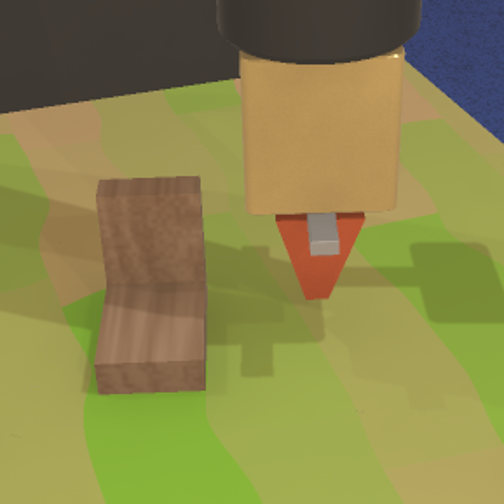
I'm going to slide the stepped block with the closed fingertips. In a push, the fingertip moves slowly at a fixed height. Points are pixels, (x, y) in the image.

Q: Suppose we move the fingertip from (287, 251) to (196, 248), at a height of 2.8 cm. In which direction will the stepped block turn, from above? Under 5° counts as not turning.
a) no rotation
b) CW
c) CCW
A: c
